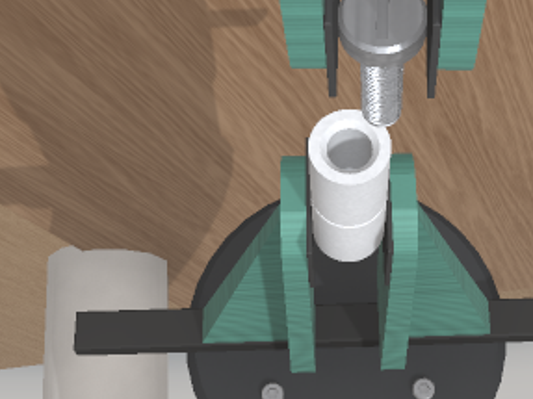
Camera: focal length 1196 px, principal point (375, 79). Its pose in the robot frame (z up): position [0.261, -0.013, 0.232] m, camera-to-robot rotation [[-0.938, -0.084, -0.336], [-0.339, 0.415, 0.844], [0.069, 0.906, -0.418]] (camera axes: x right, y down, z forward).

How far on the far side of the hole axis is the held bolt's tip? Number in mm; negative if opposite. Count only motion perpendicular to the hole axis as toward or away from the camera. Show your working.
Tip at (381, 110), hole at (349, 146)
Gap along the axis ≈ 8.7 mm
Pushed straight in, it lands at (379, 135)
Its miss has a component of 11.9 px farther from the camera
Scale that way ≈ 5.94 px/mm
Offset = 11.9 / 5.94 = 2.0 mm
Final answer: 2.0
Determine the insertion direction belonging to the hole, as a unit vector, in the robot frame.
[-0.31, 0.95, 0.06]
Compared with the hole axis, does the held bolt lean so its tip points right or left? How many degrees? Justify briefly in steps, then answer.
Tip at (381, 110)
20 mm back along its center line: (382, 42)
If it were straight, that would be at (386, 42)
The difference has a component of 3.9 px left
At about 7.59 px/mm, that's 3.9 / 7.59 = 0.5 mm
Its rear end leans asin(0.5 / 20) = 1° that way, so its tip points right
Final answer: right, 1 degree
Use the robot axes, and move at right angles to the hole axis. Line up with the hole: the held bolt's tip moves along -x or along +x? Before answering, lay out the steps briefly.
Move right ≈ -4.5 mm, along [-0.94, -0.32, 0.10]
Move farther from the camera ≈ -2.0 mm, along [-0.12, 0.02, -0.99]
x: -4.5 × -0.94 + -2.0 × -0.12 = 4.5 mm
Final answer: +x
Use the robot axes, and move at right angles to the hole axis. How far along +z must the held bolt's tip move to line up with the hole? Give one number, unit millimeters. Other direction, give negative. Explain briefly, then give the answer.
Move right ≈ -4.5 mm, along [-0.94, -0.32, 0.10]
Move farther from the camera ≈ -2.0 mm, along [-0.12, 0.02, -0.99]
z: -4.5 × 0.1 + -2.0 × -0.99 = 1.5 mm
Final answer: 1.5
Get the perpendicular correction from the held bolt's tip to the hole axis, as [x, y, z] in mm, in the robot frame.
[4.5, 1.4, 1.5]
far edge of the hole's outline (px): (350, 125)
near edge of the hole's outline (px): (348, 167)
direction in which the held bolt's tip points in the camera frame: [0.00, 0.47, 0.88]
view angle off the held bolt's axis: 27 degrees
